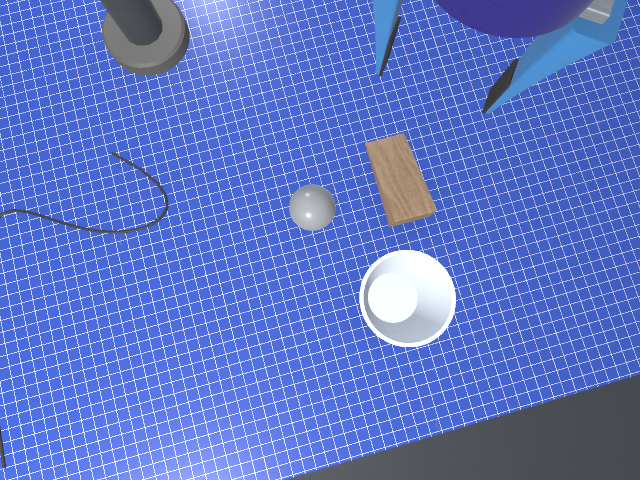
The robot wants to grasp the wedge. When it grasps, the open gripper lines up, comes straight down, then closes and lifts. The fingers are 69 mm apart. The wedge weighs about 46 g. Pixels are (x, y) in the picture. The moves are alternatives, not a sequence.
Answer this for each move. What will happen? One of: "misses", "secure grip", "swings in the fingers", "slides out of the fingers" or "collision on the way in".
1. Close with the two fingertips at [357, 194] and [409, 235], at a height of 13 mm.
slides out of the fingers
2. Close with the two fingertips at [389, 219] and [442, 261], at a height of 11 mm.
collision on the way in
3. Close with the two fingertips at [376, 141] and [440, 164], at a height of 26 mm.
misses
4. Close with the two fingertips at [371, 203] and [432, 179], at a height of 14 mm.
secure grip
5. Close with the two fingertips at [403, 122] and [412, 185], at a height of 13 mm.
collision on the way in
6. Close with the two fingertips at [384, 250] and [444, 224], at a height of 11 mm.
collision on the way in
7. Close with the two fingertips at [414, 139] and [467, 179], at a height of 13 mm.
misses
